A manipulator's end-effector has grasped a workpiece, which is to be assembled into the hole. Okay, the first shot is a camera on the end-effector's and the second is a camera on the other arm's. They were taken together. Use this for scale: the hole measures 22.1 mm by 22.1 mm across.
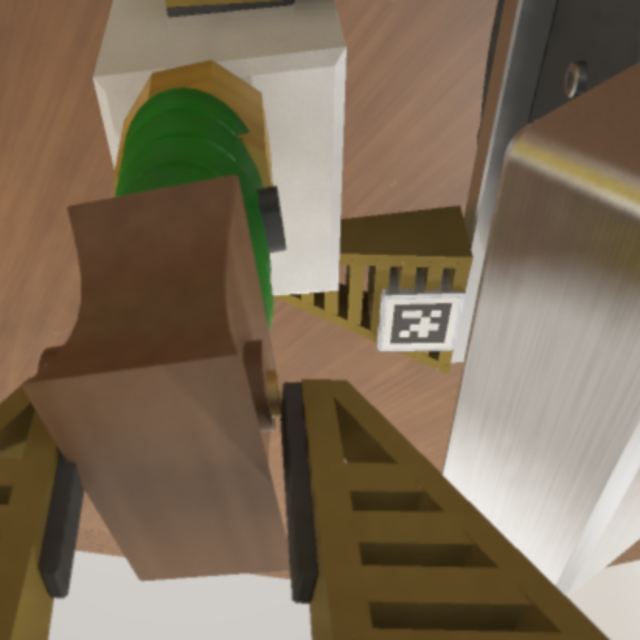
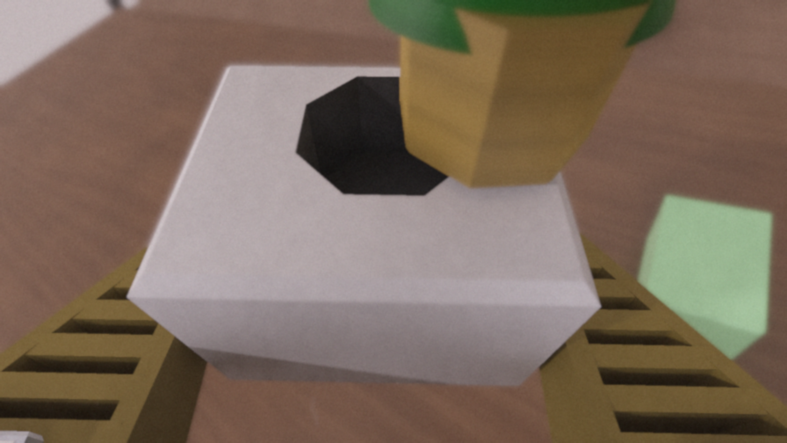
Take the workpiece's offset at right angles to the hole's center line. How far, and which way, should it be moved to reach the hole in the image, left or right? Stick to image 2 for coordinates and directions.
13 mm left
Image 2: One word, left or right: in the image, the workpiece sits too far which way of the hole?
right
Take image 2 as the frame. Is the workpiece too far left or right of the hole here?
right
